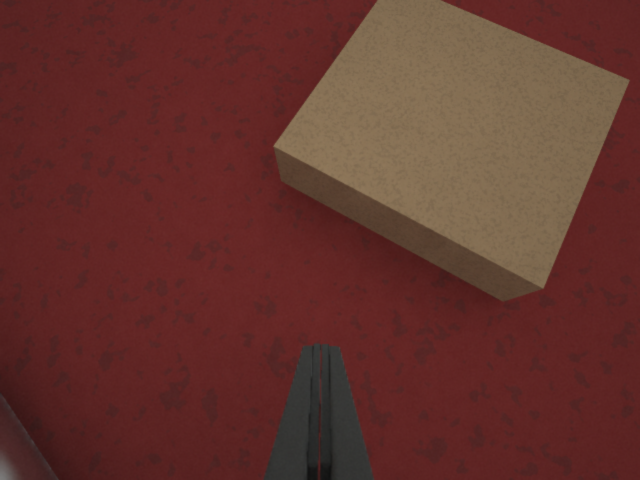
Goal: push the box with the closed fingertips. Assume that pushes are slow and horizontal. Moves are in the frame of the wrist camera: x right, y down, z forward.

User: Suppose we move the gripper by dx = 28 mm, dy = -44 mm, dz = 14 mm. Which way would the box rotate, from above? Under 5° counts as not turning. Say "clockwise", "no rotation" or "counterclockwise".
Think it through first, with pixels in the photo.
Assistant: The push goes from (321, 356) to (421, 179).
In the photo, it goes mostly up.
The center of mass is at (445, 133). Projected to the push's height, it's at (449, 126).
The push's line passes through the center of mass.
Pushing up, through the center of mass, slides it with almost no turn.
Answer: no rotation
